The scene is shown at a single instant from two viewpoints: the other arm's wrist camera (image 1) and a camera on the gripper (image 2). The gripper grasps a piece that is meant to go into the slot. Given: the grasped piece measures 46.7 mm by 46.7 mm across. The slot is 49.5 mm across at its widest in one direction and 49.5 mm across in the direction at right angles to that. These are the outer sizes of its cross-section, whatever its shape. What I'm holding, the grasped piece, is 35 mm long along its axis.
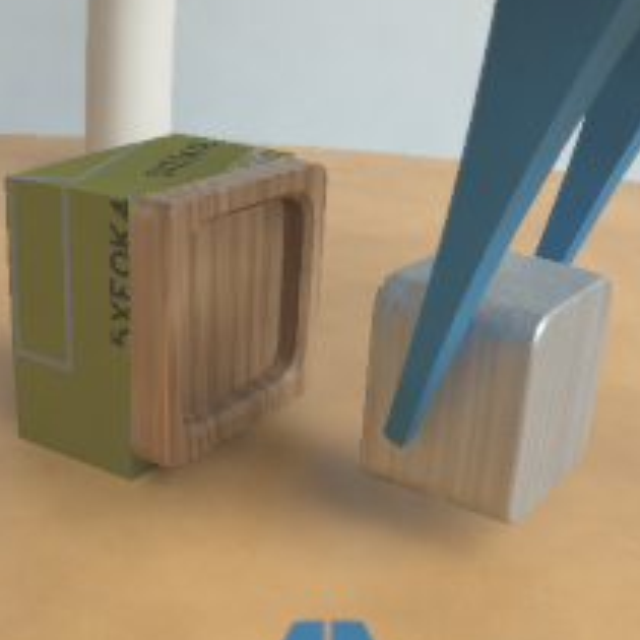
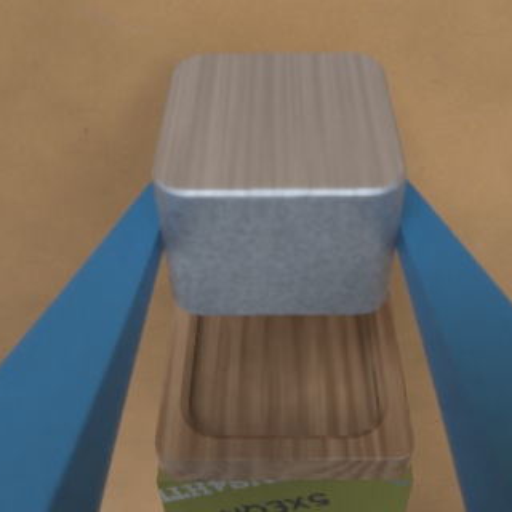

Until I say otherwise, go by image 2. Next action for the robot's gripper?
It's lined up and straight, so guide it straight in.
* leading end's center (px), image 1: (417, 353)
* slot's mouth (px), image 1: (250, 309)
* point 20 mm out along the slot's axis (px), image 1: (321, 329)
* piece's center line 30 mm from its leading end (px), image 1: (541, 390)
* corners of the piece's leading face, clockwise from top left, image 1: (375, 281), (472, 236), (451, 412), (358, 480)
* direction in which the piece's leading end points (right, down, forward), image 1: [-0.84, -0.33, 0.43]
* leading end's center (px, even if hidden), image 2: (279, 233)
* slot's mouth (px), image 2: (283, 344)
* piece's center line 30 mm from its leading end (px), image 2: (278, 133)
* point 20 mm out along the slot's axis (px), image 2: (282, 299)
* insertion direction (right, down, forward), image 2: [0.01, 0.78, 0.63]
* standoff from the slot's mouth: 44.9 mm
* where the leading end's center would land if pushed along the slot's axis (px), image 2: (280, 346)
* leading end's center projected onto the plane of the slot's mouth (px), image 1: (252, 307)
